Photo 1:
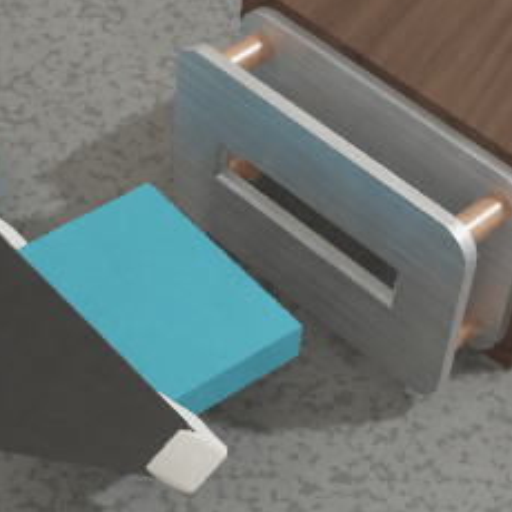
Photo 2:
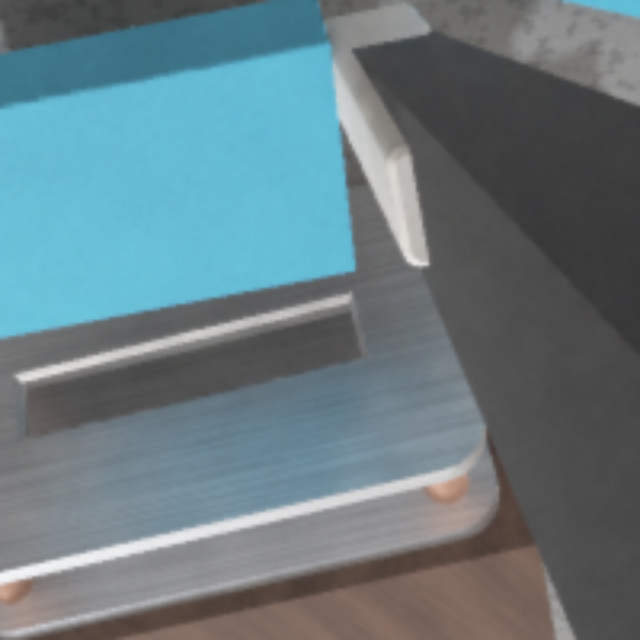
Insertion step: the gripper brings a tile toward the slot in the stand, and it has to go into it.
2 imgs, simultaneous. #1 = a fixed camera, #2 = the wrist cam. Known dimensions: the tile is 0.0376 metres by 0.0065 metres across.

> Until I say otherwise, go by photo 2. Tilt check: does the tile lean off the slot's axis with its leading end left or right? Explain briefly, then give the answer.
Leading end at (170, 279)
30 mm back along its center line: (122, 94)
If it were straight, that would be at (91, 101)
The difference has a component of 30.7 px right
At about 11.06 px/mm, that's 30.7 / 11.06 = 2.8 mm
Its tail end leans asin(2.8 / 30) = 5° that way, so its leading end points left
So: left

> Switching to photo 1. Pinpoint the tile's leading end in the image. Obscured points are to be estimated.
(222, 265)

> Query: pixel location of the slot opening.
(302, 221)

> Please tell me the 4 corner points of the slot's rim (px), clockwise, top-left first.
(219, 143), (394, 271), (388, 303), (218, 175)

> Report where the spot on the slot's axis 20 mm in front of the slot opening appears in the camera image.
(210, 283)

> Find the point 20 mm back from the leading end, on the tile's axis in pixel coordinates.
(117, 323)

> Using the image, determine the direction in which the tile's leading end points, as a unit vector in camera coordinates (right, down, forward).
[0.79, -0.47, 0.40]

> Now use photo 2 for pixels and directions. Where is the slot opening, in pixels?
(186, 366)

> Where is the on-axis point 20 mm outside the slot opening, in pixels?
(140, 268)

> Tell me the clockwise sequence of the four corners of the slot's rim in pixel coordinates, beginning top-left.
(20, 379), (347, 299), (361, 353), (23, 434)

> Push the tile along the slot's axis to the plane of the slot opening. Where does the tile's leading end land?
(203, 354)

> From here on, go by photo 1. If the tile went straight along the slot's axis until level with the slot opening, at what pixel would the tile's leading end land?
(292, 219)

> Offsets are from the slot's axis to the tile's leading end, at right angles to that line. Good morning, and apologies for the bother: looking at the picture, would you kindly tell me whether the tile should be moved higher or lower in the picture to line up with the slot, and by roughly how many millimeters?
Lower, by 1.2 mm

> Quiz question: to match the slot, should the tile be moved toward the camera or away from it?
Toward it

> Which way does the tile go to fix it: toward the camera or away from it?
Toward the camera, 2.0 mm.
